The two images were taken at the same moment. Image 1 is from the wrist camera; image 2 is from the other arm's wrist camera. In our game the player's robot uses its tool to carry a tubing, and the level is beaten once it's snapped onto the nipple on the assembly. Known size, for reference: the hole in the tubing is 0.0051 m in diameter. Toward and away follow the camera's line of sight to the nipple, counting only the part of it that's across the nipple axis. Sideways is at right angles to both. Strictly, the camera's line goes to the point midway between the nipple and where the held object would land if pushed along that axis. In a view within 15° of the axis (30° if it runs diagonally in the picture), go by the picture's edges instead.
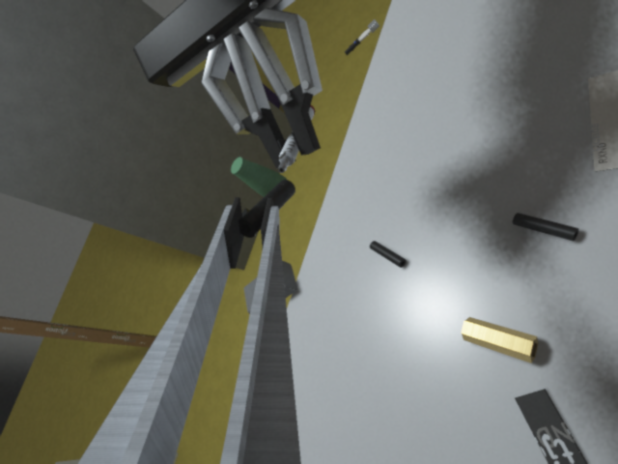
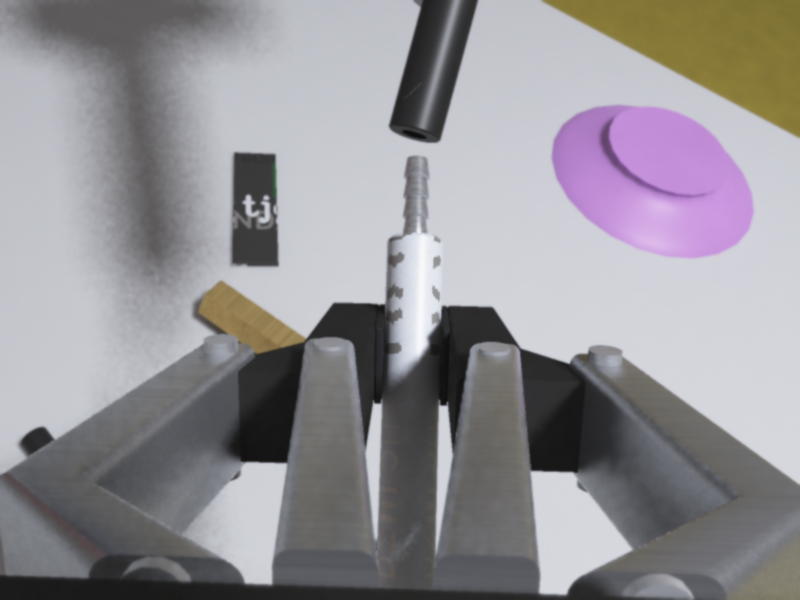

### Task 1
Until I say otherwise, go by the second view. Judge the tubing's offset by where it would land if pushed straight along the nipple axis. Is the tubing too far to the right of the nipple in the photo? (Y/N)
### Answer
N
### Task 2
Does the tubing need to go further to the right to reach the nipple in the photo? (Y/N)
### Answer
Y
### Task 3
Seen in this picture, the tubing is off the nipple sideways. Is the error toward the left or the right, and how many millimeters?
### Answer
Toward the left, 0.7 mm
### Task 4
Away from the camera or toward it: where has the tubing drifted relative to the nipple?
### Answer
Away from it
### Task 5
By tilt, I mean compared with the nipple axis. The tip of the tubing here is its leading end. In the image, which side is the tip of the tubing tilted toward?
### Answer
Left
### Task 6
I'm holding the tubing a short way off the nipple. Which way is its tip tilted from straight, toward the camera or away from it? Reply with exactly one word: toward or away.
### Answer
away
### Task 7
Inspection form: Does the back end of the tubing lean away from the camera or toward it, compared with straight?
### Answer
The back end leans 9° toward the camera.
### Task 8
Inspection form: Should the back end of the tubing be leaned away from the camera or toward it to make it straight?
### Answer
The back end should be leaned 9° away from the camera.
